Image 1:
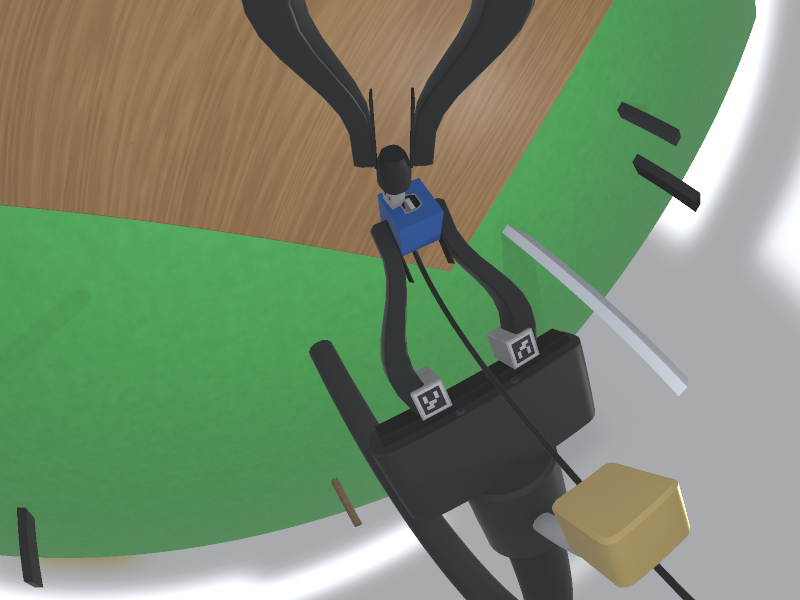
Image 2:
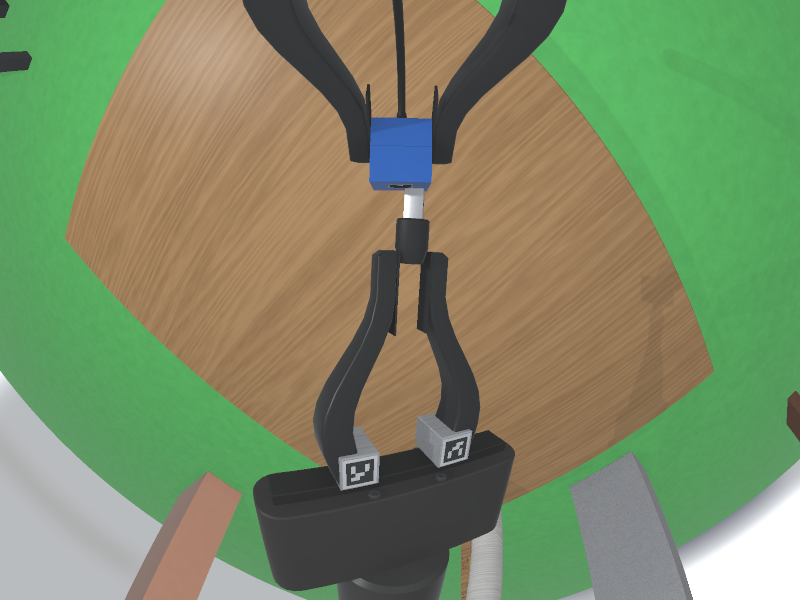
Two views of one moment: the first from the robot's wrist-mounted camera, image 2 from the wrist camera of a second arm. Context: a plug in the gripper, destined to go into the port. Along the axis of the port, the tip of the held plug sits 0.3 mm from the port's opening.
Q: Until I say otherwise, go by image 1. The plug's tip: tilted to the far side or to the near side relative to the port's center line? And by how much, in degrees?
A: near side, 2°
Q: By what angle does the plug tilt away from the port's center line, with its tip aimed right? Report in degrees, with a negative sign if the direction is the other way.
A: -1
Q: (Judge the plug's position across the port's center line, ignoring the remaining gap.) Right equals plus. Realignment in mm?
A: 6.9 mm
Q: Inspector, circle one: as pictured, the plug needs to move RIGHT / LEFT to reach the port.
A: Right
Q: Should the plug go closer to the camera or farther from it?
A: Closer
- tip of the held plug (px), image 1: (394, 200)
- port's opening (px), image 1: (410, 202)
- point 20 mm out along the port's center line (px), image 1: (409, 172)
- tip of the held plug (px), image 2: (414, 189)
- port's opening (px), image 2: (400, 186)
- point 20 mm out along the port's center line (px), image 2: (399, 238)
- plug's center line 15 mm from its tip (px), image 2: (412, 226)
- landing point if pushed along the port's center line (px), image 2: (414, 188)
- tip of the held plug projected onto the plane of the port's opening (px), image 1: (394, 201)
